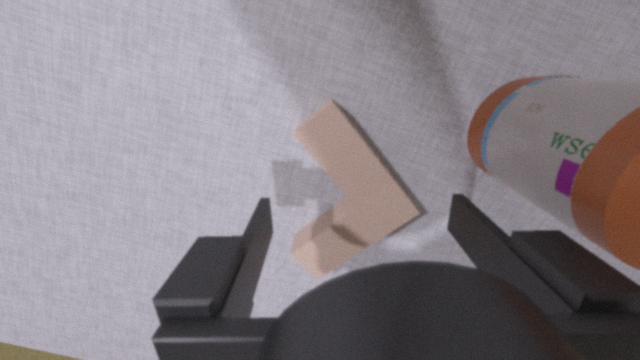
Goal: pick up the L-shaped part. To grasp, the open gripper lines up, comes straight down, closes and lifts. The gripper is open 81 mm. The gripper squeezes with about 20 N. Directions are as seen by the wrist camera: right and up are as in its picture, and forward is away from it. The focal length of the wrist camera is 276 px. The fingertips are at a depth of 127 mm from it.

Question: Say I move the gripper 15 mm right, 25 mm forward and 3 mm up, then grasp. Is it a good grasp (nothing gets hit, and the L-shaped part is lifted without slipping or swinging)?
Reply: Yes.

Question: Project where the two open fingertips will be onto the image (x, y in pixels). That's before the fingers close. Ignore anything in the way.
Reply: (306, 203) and (454, 200)
